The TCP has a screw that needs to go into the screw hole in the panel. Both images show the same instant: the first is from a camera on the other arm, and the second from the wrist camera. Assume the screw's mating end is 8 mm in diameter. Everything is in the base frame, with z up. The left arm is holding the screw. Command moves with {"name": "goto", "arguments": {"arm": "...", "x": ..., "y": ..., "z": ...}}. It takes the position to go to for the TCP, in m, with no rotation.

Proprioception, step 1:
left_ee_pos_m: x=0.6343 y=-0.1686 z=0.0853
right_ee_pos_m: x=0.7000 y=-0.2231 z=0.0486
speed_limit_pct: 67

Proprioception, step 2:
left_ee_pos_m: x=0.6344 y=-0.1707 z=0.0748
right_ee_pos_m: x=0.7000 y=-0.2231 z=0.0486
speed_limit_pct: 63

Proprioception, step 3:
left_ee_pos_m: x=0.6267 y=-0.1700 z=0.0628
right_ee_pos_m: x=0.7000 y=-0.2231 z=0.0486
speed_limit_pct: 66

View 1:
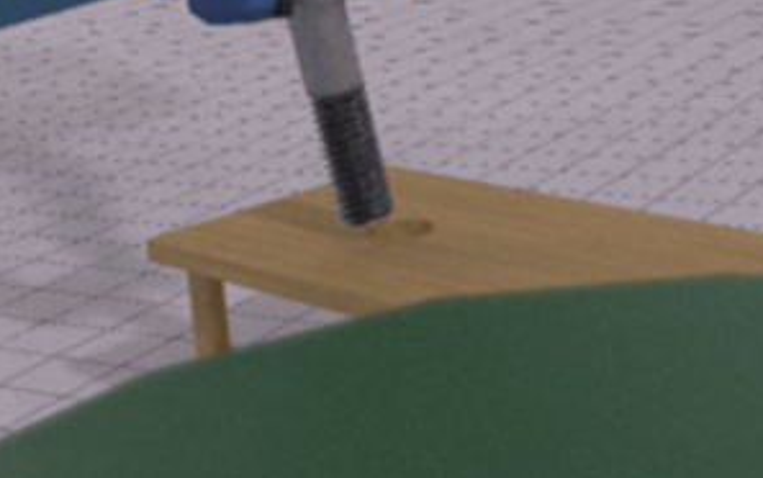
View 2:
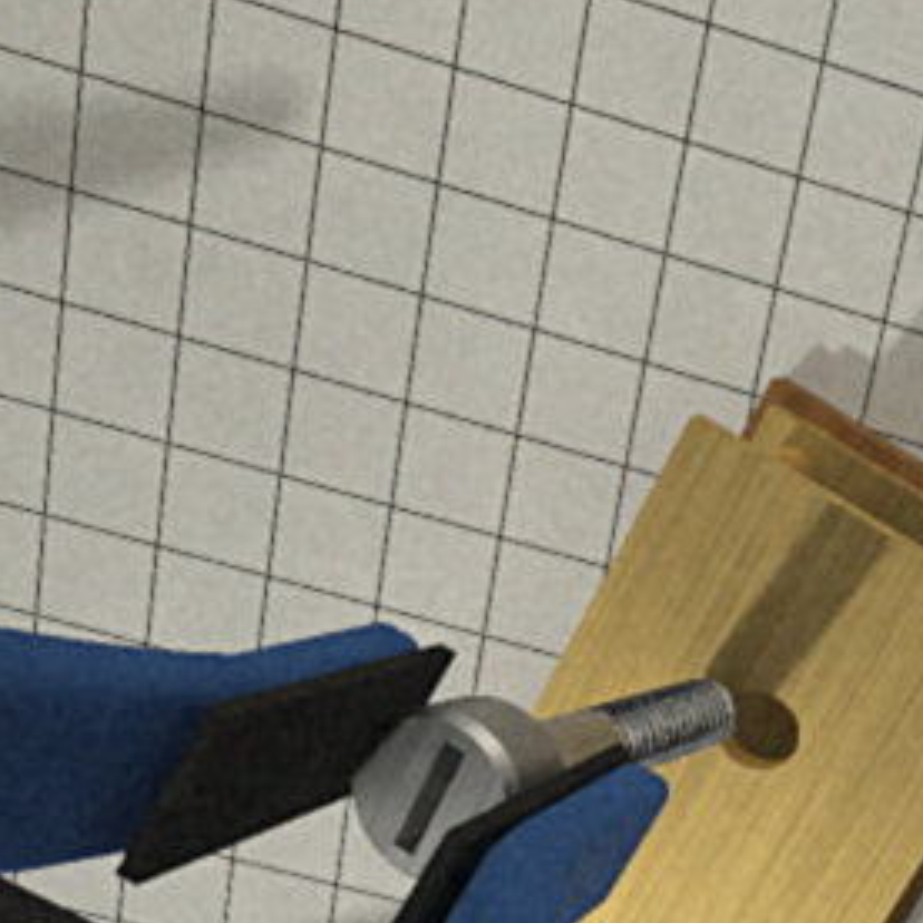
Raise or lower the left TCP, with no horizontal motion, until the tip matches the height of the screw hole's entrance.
{"name": "goto", "arguments": {"arm": "left", "x": 0.6267, "y": -0.1700, "z": 0.0597}}
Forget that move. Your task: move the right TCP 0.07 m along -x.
{"name": "goto", "arguments": {"arm": "right", "x": 0.6300, "y": -0.2231, "z": 0.0486}}
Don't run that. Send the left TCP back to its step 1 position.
{"name": "goto", "arguments": {"arm": "left", "x": 0.6343, "y": -0.1686, "z": 0.0853}}
